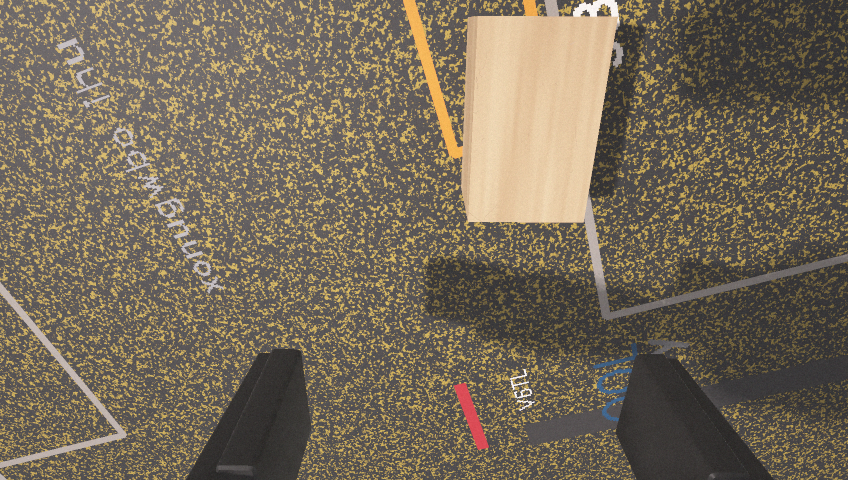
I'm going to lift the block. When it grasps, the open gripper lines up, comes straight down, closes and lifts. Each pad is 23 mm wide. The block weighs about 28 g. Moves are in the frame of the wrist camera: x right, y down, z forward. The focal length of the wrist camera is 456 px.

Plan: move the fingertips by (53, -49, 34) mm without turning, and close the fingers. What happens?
A finger hits the block on the way in.
